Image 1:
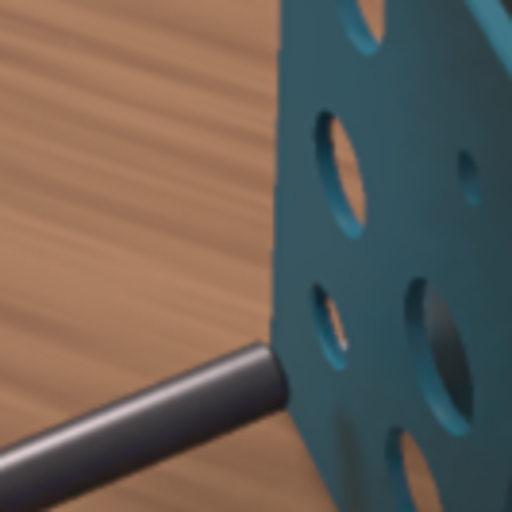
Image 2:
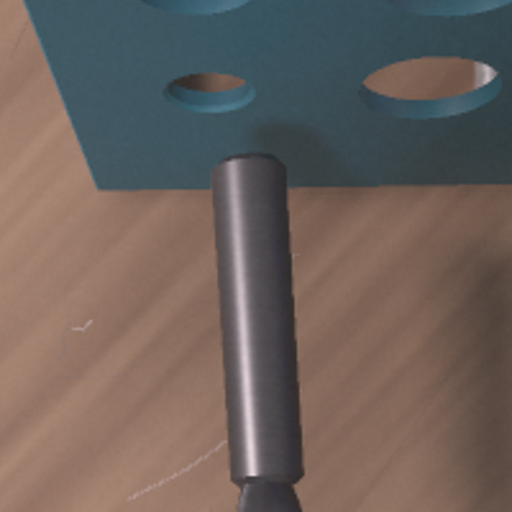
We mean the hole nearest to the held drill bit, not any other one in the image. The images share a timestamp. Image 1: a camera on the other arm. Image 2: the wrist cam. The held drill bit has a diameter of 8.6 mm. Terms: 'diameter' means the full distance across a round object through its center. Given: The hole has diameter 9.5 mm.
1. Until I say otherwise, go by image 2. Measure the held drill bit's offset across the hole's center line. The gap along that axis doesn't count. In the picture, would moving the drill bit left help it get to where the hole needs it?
Yes

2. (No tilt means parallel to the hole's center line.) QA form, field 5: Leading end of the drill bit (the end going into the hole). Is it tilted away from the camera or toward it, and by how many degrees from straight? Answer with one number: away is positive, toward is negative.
-3°

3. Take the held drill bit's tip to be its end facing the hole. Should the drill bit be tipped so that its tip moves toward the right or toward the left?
Its tip should move toward the right.

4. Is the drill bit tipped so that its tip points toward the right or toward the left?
Its tip points toward the left.

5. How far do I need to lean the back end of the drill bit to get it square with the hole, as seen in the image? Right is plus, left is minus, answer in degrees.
-4°
